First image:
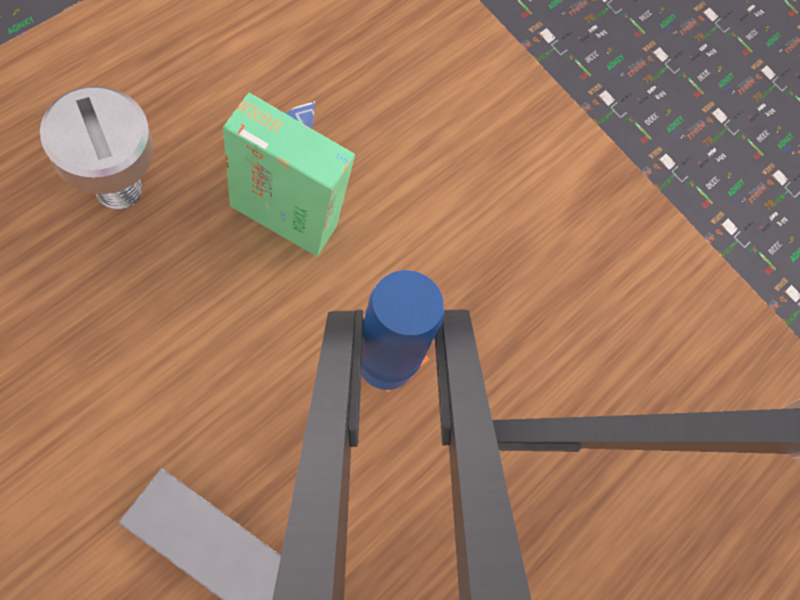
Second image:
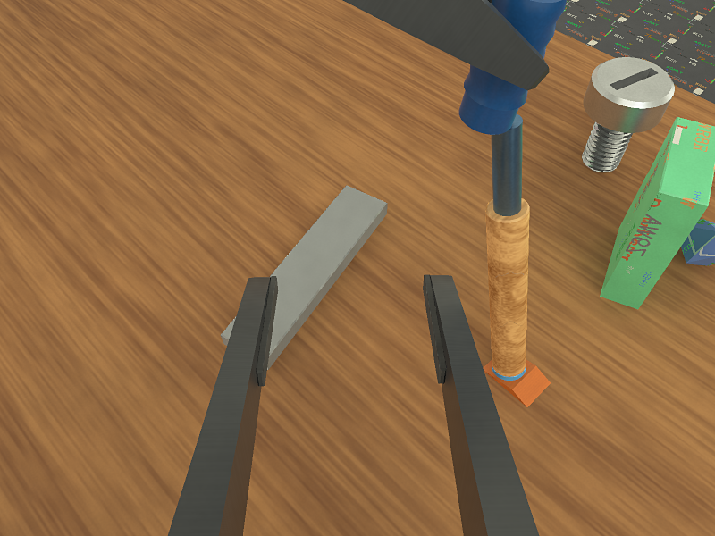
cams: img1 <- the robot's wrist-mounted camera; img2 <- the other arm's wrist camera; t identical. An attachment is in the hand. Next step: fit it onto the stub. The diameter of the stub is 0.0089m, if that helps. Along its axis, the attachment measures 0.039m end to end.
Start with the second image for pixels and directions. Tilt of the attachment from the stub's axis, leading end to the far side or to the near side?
far side
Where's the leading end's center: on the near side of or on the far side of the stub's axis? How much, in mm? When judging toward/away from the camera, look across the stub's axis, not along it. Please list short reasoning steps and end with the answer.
Leading end at (485, 117), stub at (506, 121)
Gap along the axis ≈ 2.6 mm
Pushed straight on, it lands at (485, 125)
Its miss has a component of 2.6 px to the near side
Scale that way ≈ 1.91 px/mm
Offset = 2.6 / 1.91 = 1.4 mm
=> near side, 1.4 mm
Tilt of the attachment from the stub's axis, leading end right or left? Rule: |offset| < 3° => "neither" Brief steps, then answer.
Leading end at (485, 117)
30 mm back along its center line: (521, 19)
If it were straight, that would be at (481, 12)
The difference has a component of 39.8 px right
At about 4.18 px/mm, that's 39.8 / 4.18 = 9.5 mm
Its rear end leans asin(9.5 / 30) = 18° that way, so its leading end points left
=> left
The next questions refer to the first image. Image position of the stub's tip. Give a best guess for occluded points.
(385, 341)
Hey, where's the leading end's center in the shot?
(386, 363)
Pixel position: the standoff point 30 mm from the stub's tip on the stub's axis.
(383, 330)
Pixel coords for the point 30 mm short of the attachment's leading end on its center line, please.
(402, 317)
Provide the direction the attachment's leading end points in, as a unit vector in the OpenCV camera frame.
[-0.15, 0.43, 0.89]
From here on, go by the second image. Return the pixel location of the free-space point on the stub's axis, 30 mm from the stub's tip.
(505, 17)
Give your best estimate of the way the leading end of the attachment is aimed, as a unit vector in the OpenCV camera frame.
[-0.13, 0.61, 0.78]
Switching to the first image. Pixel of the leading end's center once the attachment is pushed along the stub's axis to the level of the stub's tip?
(386, 363)
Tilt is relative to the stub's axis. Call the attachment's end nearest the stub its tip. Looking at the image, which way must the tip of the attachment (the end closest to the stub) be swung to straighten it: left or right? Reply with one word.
right
